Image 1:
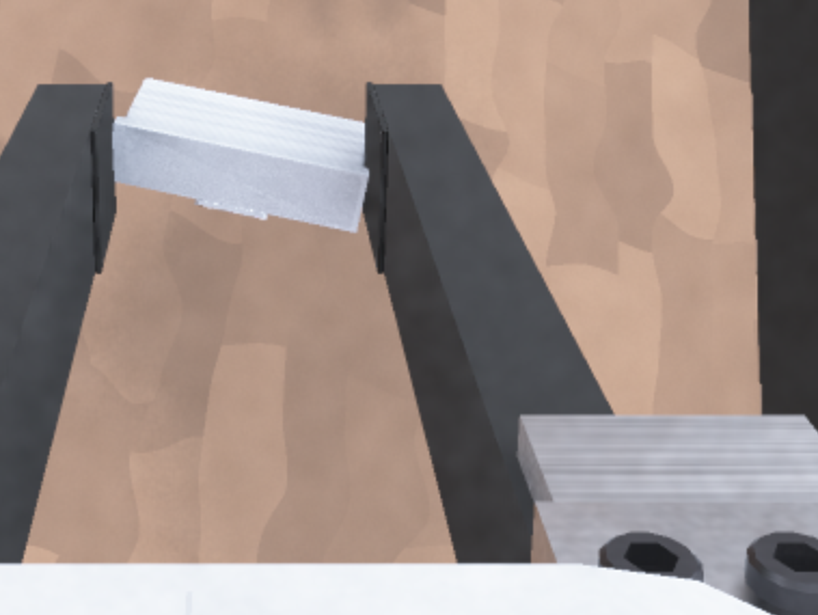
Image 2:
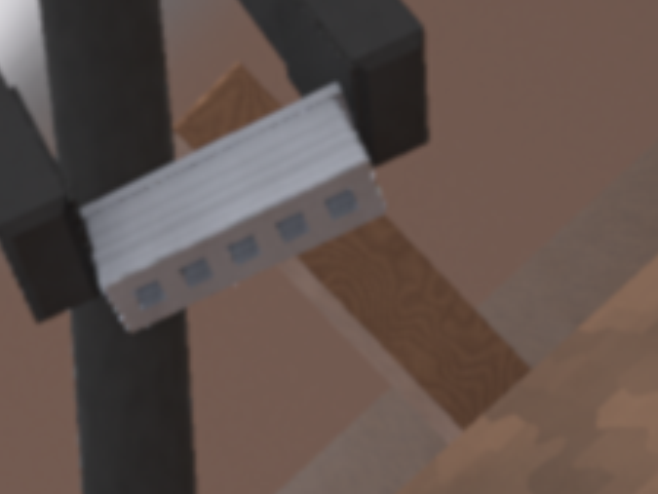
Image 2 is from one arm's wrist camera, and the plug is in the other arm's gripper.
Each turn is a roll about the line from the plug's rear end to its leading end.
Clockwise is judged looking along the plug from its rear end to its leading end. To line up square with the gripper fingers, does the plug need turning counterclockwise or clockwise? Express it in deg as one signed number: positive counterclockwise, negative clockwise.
8

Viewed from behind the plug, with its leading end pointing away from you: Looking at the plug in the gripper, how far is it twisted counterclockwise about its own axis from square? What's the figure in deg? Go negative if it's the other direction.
-8
